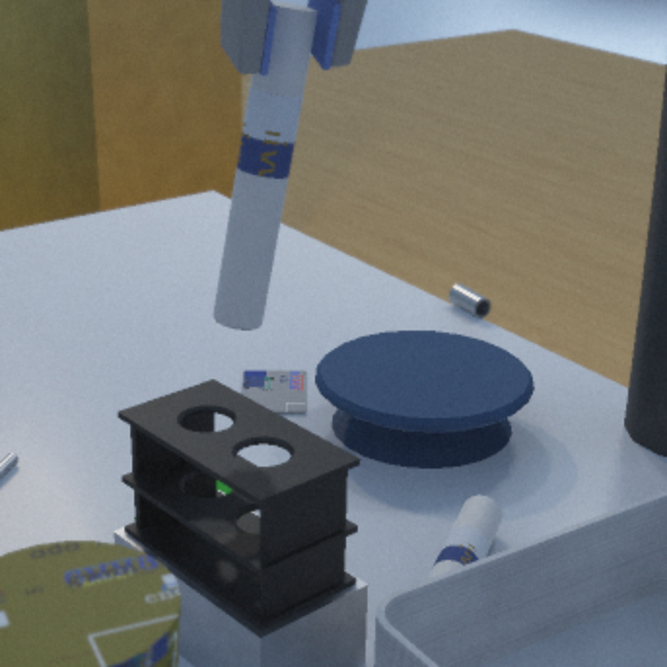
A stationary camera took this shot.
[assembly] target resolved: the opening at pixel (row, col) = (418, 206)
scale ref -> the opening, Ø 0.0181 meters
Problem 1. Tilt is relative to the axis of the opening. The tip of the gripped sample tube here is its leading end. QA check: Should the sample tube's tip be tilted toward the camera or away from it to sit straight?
The tip should be tilted 4° away from the camera.
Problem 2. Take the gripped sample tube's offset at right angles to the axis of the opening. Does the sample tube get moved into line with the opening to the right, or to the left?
left
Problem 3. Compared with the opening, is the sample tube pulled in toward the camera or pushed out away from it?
Pushed out
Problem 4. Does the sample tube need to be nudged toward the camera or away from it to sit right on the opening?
Toward it
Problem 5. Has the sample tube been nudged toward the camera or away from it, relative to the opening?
Away from it
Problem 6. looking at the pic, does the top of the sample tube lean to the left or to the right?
right
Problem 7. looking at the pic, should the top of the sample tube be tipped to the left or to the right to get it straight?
left
